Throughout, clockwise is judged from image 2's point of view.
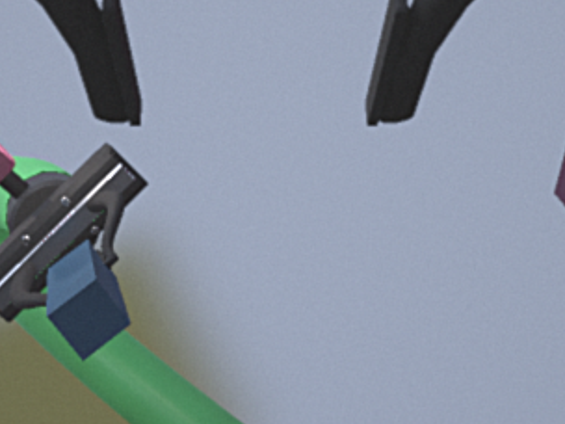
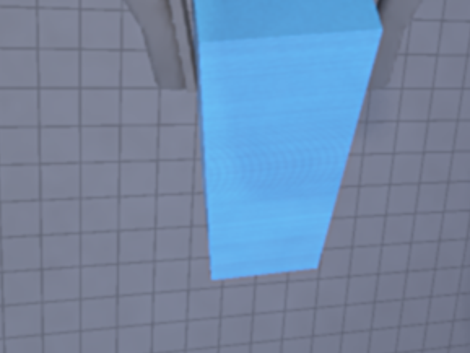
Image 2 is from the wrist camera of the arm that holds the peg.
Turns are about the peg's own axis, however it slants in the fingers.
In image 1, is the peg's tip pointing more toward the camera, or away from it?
toward
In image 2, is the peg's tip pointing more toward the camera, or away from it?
away
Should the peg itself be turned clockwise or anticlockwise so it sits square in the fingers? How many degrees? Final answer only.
clockwise, 8°
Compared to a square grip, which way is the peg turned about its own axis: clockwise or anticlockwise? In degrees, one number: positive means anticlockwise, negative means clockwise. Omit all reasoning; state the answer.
8
